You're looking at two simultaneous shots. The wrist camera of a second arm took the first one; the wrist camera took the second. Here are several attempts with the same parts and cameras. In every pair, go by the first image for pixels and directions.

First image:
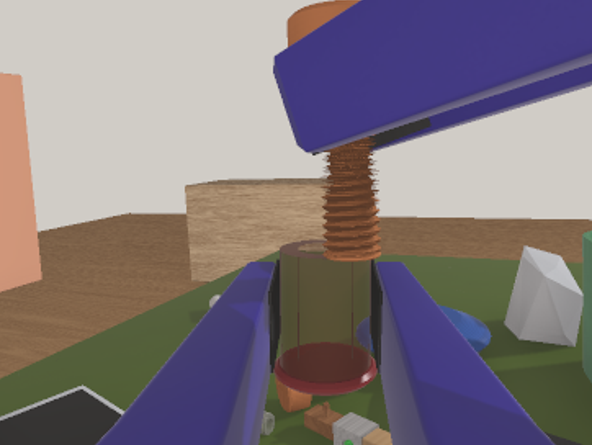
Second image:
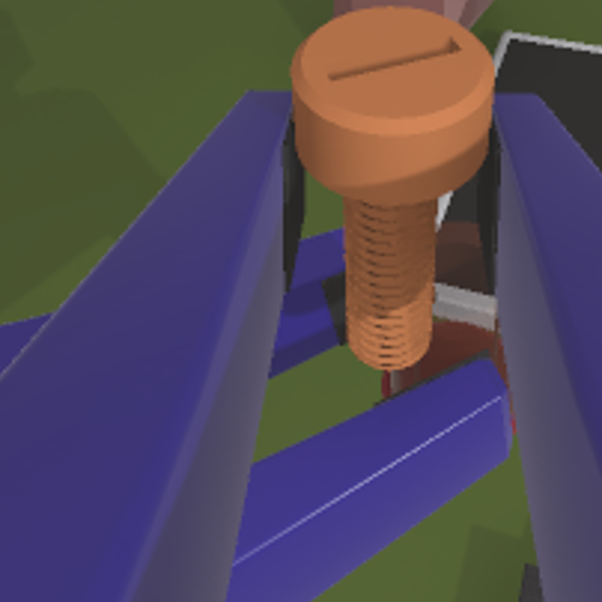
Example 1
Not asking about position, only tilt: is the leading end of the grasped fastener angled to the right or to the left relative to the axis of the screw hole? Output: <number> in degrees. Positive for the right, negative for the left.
2.0
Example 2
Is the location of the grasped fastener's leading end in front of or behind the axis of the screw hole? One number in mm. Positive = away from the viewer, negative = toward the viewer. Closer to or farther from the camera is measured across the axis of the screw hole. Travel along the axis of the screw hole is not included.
-13.5
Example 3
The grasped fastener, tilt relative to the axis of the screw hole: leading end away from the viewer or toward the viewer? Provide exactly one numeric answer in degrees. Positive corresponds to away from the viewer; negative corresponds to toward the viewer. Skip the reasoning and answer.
-1.9
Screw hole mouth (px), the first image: (325, 248)

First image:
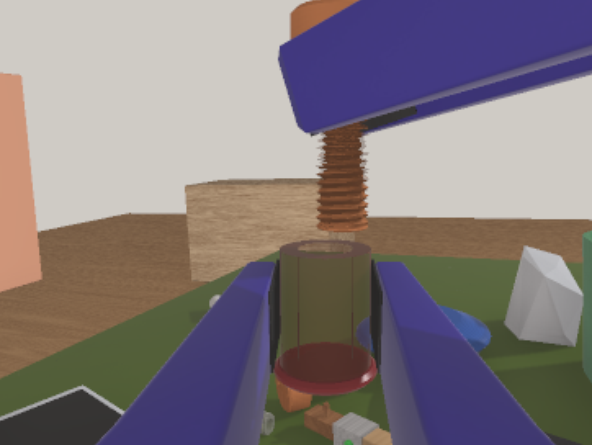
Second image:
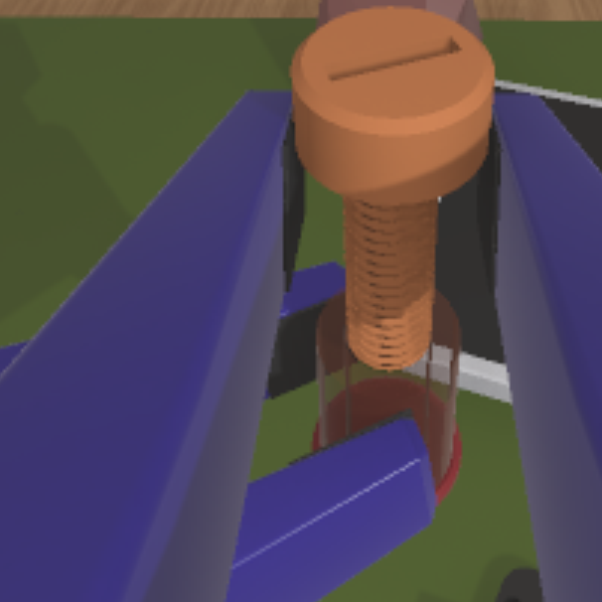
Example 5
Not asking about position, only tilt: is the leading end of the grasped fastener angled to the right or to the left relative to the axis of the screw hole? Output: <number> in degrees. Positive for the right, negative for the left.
0.0
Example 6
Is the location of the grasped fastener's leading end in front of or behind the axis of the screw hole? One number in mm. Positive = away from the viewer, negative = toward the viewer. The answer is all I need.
-1.4
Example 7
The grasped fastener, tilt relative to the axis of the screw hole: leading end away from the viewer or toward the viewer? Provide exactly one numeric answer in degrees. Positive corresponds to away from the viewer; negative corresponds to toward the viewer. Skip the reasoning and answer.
0.0
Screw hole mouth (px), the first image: (325, 248)
